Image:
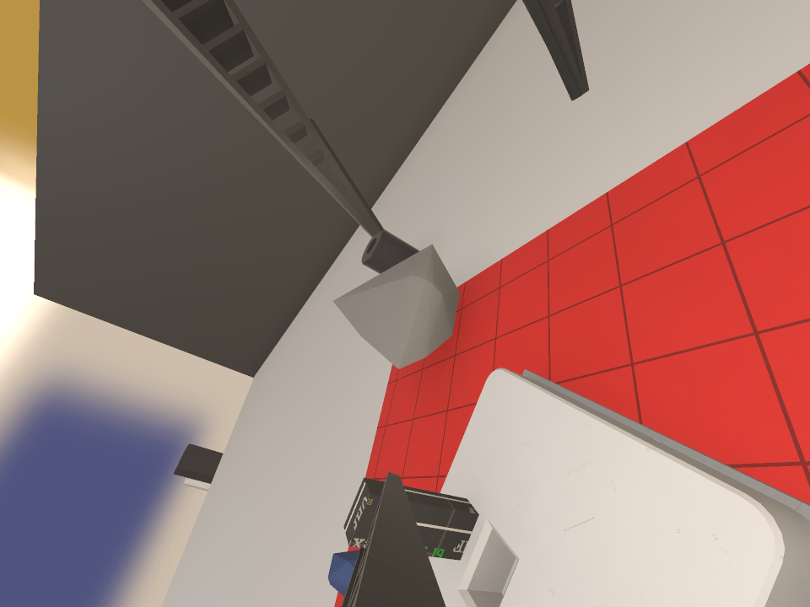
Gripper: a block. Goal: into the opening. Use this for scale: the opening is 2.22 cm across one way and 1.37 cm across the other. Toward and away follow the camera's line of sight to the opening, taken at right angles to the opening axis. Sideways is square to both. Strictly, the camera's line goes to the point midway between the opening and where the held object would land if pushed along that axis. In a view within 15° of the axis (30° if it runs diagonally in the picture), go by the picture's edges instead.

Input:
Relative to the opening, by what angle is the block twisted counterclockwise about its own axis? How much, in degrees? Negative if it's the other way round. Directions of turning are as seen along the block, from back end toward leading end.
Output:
0
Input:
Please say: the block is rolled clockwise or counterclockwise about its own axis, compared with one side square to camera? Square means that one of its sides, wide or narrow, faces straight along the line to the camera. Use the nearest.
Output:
clockwise
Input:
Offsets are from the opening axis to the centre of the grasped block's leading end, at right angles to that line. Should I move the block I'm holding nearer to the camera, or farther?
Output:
I should move it nearer.
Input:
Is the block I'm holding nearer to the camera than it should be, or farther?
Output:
It's farther than it should be.
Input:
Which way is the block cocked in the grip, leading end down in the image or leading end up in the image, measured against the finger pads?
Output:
down
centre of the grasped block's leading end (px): [464, 528]
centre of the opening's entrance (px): [486, 575]
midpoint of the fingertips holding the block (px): [380, 510]
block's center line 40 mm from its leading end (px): [362, 511]
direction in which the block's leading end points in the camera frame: [0.86, 0.35, 0.36]
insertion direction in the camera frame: [0.86, 0.35, 0.36]
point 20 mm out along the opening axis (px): [433, 569]
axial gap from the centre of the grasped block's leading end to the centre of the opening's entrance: 0.2 mm
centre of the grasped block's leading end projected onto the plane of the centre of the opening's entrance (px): [464, 528]
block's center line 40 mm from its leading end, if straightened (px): [362, 512]
